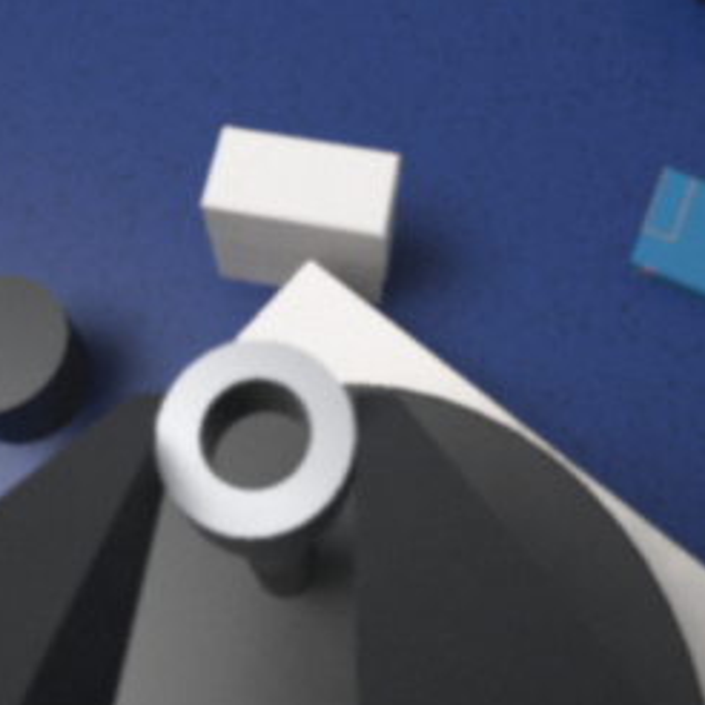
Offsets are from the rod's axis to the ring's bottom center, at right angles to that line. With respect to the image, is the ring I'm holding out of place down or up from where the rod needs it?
up
